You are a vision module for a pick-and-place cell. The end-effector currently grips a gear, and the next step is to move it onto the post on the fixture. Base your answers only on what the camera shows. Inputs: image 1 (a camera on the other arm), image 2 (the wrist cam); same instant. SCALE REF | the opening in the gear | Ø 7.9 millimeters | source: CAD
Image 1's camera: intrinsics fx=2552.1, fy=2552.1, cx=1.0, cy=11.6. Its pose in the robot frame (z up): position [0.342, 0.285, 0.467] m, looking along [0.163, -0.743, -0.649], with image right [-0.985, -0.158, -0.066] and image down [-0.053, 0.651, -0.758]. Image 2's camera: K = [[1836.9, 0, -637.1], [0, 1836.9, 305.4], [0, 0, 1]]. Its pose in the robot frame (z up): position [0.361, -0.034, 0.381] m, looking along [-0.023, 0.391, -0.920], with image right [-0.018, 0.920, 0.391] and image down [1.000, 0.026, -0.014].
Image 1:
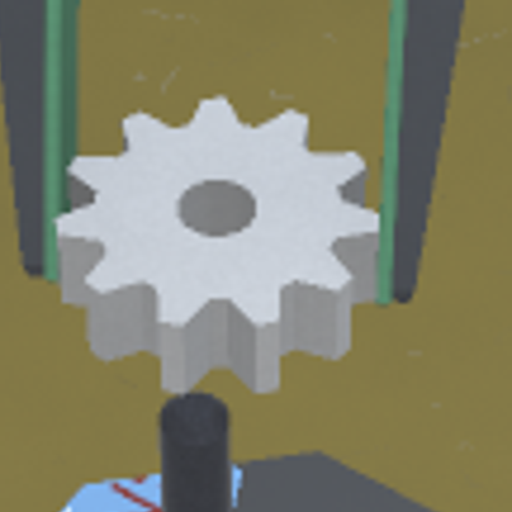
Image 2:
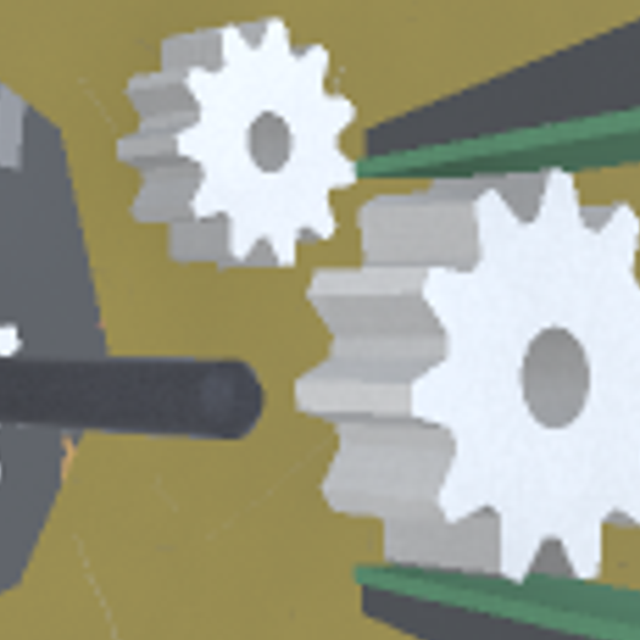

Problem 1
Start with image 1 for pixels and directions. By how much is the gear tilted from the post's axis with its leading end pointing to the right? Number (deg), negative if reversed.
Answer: 0
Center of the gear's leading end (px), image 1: (218, 276)
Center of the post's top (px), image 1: (194, 407)
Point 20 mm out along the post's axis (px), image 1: (190, 278)
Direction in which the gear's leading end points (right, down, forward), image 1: [0.07, 0.76, 0.65]
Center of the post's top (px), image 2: (248, 400)
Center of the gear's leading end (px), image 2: (436, 375)
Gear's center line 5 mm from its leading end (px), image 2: (494, 376)
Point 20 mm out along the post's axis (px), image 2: (451, 408)
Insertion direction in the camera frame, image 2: [-0.39, 0.01, 0.92]
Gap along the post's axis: 19.4 mm
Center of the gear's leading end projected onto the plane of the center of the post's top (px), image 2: (240, 371)
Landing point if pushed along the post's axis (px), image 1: (220, 402)
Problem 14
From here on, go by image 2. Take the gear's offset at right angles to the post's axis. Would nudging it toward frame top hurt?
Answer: Yes
